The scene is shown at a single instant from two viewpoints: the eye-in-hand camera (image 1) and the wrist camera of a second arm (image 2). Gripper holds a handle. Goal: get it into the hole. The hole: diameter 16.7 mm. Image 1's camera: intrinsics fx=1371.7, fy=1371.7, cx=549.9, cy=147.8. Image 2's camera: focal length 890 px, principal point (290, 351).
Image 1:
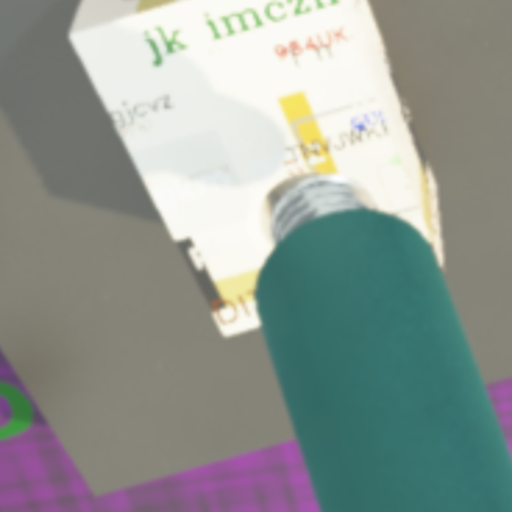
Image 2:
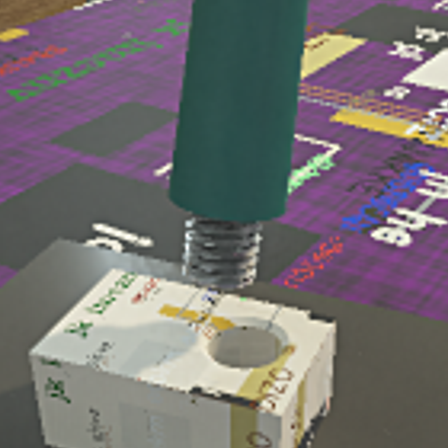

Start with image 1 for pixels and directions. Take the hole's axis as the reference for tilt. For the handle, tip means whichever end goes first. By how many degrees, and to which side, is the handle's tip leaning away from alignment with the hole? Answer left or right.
12 degrees, left

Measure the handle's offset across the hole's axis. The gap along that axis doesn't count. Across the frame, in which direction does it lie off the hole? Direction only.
right

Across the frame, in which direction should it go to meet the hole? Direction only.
left

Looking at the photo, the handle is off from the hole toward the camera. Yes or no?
Yes
